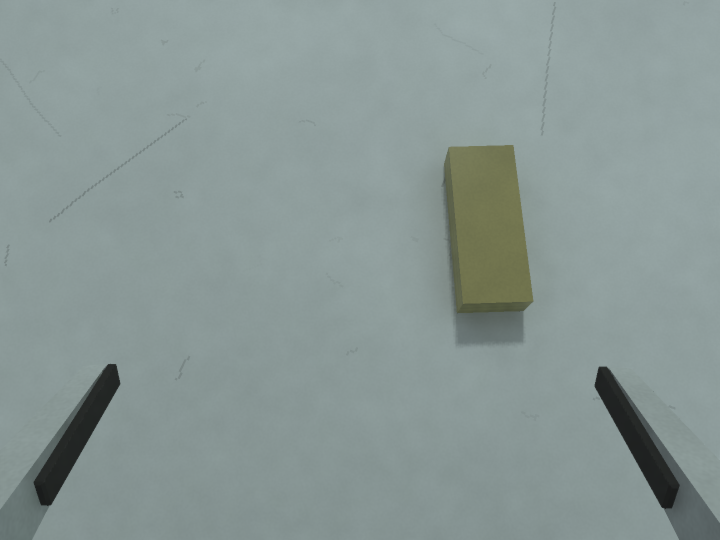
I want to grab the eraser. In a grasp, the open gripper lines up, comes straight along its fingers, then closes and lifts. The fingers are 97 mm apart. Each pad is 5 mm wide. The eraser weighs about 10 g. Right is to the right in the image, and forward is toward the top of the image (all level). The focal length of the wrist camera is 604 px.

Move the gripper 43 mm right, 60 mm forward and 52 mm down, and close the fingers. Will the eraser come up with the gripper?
Yes.

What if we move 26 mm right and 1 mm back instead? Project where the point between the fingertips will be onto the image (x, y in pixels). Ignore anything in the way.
(486, 378)

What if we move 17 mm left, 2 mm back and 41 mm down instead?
(292, 403)
